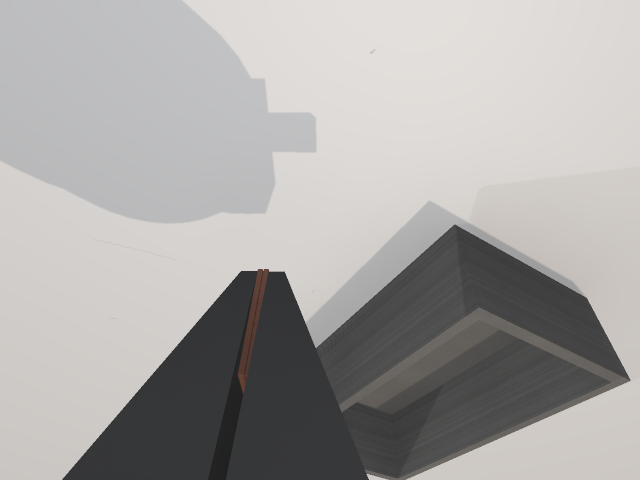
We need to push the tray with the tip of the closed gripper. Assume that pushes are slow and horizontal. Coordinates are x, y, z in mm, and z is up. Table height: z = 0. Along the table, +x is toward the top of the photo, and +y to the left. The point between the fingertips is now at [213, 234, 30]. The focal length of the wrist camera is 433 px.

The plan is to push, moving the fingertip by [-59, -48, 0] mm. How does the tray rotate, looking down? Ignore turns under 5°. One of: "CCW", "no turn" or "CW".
no turn

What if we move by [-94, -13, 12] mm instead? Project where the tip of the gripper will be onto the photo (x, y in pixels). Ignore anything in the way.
[313, 459]

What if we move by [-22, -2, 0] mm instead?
[278, 330]

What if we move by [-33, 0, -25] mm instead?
[281, 293]

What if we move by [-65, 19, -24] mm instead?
[242, 341]

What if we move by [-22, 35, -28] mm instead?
[186, 263]

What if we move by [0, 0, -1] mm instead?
[266, 284]
